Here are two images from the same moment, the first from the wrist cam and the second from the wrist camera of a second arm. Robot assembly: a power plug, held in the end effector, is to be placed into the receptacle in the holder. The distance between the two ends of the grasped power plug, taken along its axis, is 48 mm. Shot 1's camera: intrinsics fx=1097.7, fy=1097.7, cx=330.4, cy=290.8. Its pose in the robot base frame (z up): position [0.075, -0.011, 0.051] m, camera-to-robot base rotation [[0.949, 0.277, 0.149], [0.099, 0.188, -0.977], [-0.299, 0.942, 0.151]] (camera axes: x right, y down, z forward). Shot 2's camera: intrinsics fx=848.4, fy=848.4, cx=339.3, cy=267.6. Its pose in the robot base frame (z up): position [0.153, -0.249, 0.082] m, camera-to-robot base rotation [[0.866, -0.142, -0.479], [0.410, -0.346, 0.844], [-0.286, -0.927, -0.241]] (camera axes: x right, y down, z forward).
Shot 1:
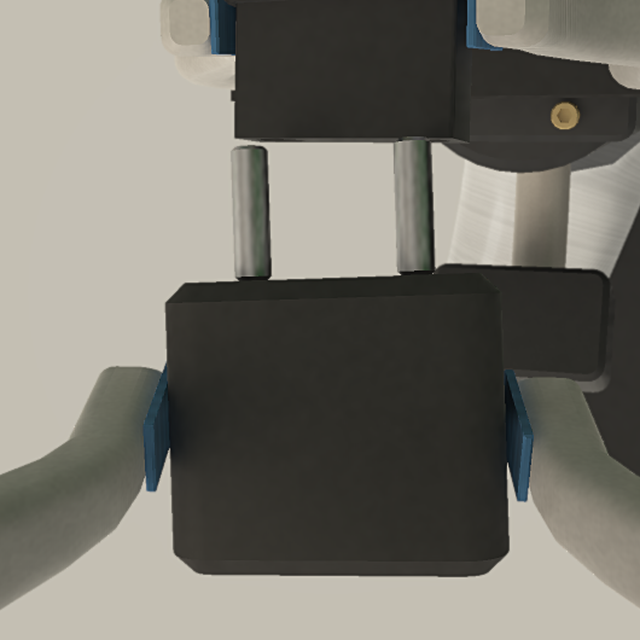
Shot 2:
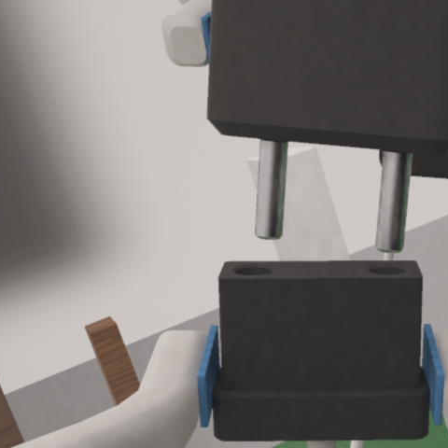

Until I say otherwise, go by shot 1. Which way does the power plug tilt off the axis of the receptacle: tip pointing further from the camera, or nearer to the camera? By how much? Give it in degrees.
4 deg further
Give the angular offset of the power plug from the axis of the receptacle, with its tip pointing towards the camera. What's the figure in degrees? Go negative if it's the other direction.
-4
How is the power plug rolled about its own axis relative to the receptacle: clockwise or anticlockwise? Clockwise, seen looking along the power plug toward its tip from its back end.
clockwise
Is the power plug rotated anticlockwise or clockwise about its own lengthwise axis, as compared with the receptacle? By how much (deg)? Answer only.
11 deg clockwise
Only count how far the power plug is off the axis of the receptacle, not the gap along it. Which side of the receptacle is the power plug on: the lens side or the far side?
the lens side
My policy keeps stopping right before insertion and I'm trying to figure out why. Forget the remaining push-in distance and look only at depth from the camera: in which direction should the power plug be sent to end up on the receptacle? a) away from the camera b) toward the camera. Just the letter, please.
a
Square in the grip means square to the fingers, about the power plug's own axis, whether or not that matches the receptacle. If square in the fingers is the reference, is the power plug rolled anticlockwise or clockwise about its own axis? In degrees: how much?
8 deg anticlockwise
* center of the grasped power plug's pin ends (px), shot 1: (329, 142)
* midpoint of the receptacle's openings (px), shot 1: (351, 140)
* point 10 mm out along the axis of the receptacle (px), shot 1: (349, 220)
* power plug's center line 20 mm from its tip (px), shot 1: (335, 316)
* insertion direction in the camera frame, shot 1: [0.02, -1.00, -0.08]
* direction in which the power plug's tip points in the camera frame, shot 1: [-0.03, -1.00, 0.00]
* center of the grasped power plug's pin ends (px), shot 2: (328, 244)
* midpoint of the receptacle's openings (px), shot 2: (320, 269)
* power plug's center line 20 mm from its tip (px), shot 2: (338, 113)
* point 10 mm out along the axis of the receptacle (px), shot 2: (320, 200)
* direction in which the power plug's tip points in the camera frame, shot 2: [-0.08, 0.97, 0.21]
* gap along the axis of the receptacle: 0.1 cm
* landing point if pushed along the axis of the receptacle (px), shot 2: (328, 250)
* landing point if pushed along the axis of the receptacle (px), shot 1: (329, 134)
